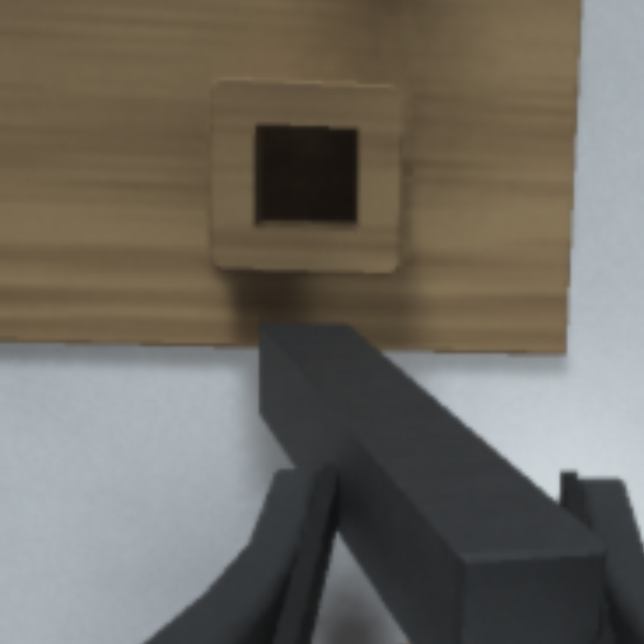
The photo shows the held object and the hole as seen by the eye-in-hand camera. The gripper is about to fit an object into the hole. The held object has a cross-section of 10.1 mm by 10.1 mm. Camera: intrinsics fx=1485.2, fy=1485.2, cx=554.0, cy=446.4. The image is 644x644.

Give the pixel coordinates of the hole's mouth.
[306, 178]
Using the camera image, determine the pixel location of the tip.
[302, 367]
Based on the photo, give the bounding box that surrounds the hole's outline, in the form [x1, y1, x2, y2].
[254, 123, 359, 232]
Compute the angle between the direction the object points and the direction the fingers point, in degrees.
16.4°
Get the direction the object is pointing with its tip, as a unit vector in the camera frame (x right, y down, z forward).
[-0.33, -0.25, 0.91]
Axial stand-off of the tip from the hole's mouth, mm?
Hard to tell from nearly end-on: roughly 0 to 12 mm. A side view would help.
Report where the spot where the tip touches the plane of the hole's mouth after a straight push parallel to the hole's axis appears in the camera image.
[303, 365]
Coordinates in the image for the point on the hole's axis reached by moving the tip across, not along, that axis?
[306, 178]
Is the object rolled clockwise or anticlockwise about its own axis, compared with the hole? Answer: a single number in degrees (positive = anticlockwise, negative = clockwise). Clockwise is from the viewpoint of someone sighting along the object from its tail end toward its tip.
0.0
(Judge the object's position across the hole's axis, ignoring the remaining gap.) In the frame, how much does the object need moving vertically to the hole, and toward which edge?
21 mm, toward the top edge
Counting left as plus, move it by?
-1 mm
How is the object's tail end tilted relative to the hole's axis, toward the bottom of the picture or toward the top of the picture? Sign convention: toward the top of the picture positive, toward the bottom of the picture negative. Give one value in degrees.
-3.4
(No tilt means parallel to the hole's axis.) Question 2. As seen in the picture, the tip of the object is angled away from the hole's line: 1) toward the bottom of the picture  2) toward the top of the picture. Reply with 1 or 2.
2
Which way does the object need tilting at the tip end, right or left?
Right
